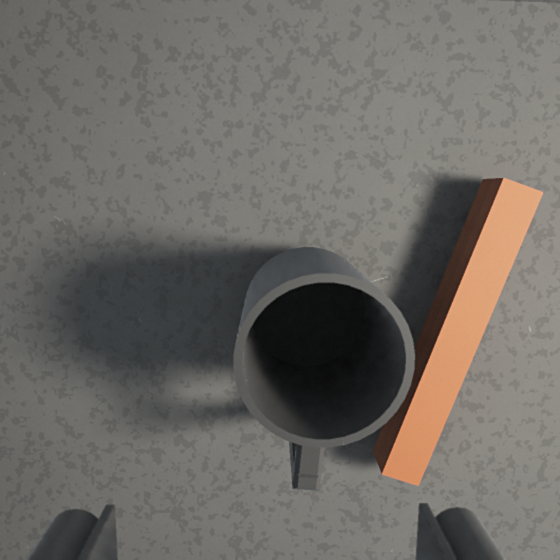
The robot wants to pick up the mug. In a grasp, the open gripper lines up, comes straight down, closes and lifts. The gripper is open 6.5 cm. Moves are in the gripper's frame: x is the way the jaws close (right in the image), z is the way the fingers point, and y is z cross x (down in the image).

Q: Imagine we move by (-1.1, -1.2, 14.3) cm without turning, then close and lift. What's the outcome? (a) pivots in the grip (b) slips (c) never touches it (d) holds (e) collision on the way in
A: d
